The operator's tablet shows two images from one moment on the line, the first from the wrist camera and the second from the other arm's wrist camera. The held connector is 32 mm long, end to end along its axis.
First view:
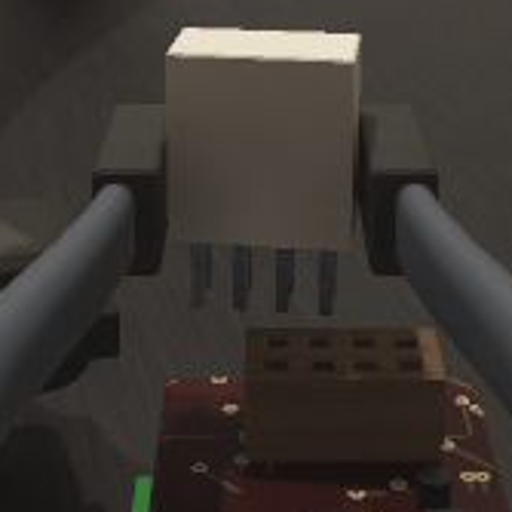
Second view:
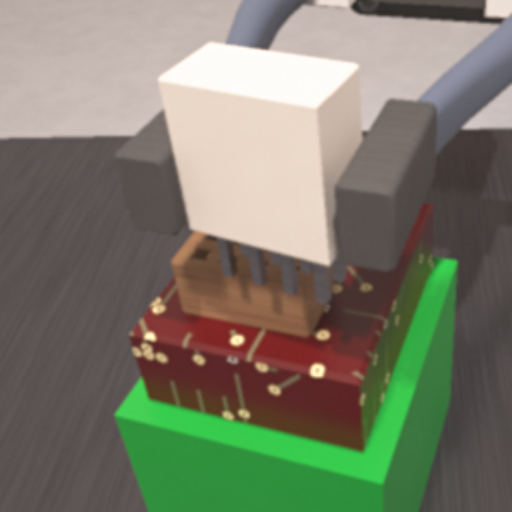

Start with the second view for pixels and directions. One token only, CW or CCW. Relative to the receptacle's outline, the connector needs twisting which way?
CCW
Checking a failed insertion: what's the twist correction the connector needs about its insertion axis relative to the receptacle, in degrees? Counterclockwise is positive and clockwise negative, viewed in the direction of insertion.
7.3°
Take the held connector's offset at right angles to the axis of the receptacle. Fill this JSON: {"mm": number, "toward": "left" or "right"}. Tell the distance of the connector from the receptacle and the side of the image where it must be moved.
{"mm": 4.4, "toward": "left"}
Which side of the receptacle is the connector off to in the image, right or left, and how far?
Right, 4.4 mm
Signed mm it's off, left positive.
-4.4 mm
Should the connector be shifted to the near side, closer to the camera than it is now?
No
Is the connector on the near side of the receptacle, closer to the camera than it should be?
Yes
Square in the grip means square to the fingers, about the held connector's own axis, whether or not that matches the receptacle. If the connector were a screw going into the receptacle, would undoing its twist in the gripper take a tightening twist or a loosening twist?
It would take a loosening twist of 7.3 degrees.
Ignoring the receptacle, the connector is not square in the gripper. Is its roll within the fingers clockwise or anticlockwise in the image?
Clockwise
